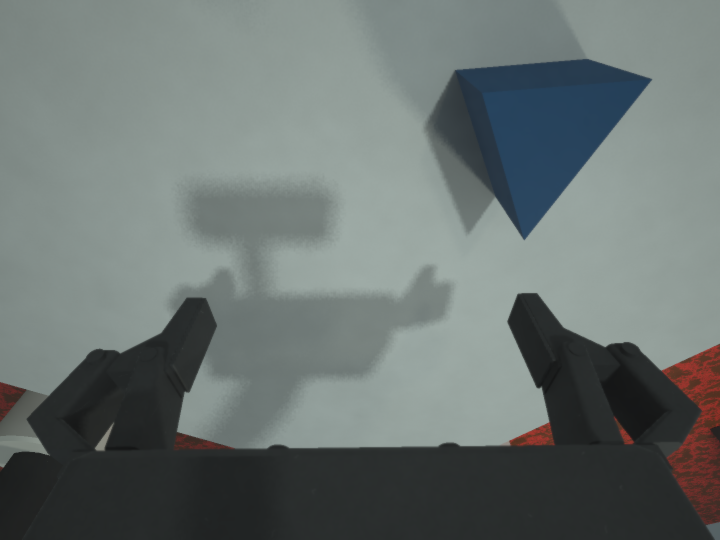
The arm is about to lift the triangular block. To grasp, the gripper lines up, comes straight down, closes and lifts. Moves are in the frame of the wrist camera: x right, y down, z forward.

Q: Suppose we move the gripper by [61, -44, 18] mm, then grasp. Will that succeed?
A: Yes
